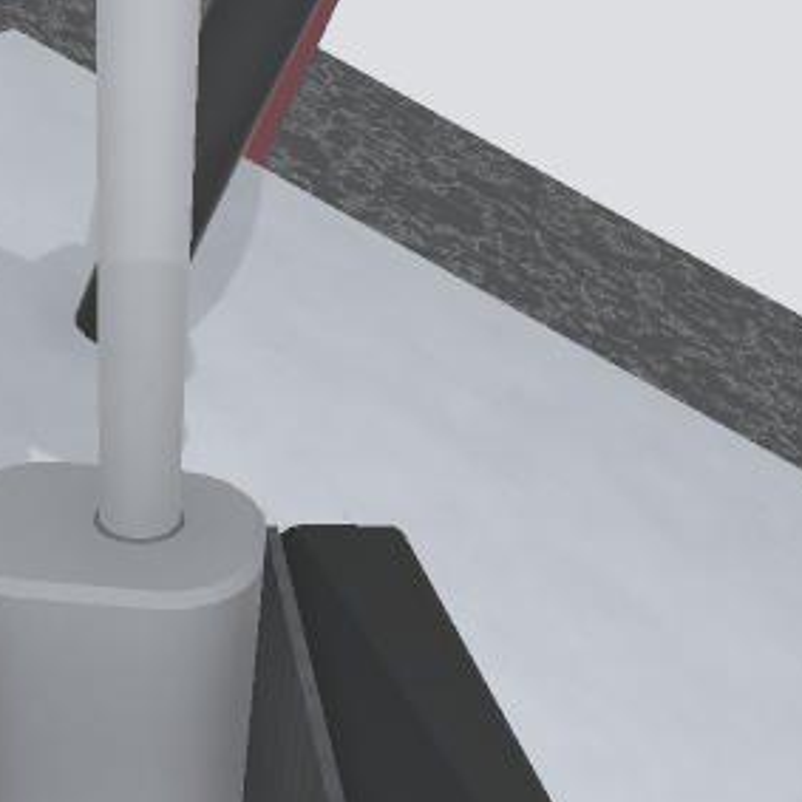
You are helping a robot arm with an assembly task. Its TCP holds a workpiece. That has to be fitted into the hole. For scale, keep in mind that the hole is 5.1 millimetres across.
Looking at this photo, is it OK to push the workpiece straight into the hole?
Yes. It's lined up and straight, so guide it straight in.
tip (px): (139, 516)
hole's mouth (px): (139, 519)
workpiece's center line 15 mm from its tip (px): (144, 242)
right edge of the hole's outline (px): (184, 519)
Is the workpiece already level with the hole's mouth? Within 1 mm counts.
yes
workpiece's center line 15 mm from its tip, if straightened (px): (144, 242)
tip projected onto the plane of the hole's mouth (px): (139, 519)
